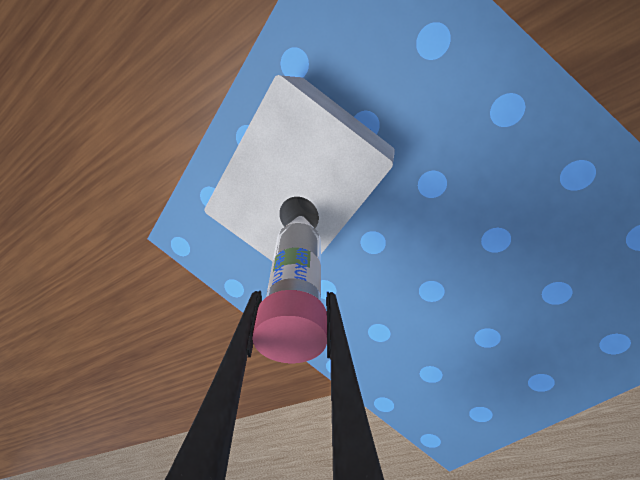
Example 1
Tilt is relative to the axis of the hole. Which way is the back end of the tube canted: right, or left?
It's canted right.
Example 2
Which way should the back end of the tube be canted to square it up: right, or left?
It should be canted left.
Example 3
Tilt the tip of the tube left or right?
Right
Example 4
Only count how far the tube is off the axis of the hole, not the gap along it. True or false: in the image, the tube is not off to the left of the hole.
True
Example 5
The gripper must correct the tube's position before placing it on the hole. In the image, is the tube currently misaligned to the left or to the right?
To the right
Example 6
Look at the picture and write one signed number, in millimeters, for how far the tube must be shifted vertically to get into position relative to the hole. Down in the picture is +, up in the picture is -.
-1.5 mm
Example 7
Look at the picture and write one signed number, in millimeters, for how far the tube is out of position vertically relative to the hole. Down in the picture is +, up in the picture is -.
+1.5 mm
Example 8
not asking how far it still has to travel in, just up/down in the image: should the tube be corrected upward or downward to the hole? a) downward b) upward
b
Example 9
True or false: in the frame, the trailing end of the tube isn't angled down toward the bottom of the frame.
False
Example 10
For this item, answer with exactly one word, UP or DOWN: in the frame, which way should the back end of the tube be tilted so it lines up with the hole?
UP
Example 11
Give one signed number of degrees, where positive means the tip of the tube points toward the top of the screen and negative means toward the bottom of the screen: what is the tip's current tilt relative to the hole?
11.1
